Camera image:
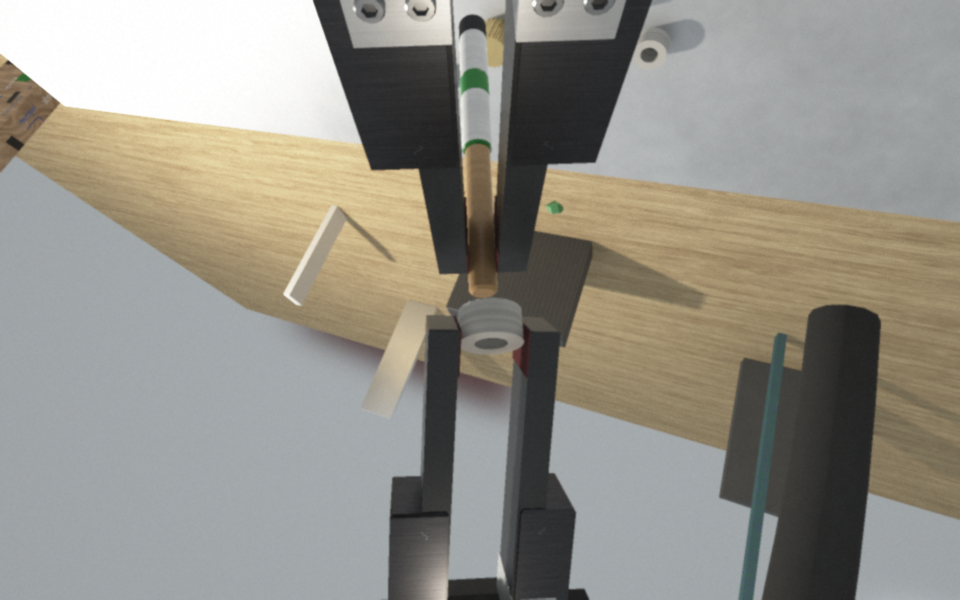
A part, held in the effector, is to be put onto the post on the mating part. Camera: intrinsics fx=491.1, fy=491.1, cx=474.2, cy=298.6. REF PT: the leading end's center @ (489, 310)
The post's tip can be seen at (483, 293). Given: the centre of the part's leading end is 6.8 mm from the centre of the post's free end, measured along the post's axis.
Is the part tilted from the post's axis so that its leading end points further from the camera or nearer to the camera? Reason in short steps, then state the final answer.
Leading end at (489, 310)
10 mm back along its center line: (490, 337)
If it were straight, that would be at (490, 337)
The difference has a component of 0.3 px nearer to the camera
At about 0.94 px/mm, that's 0.3 / 0.94 = 0.3 mm
Its tail end leans asin(0.3 / 10) = 2° that way, so its leading end points further from the camera
Final answer: further
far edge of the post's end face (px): (483, 297)
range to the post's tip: 17.9 cm
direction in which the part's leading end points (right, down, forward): [-0.03, -0.90, 0.43]
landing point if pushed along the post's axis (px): (488, 293)
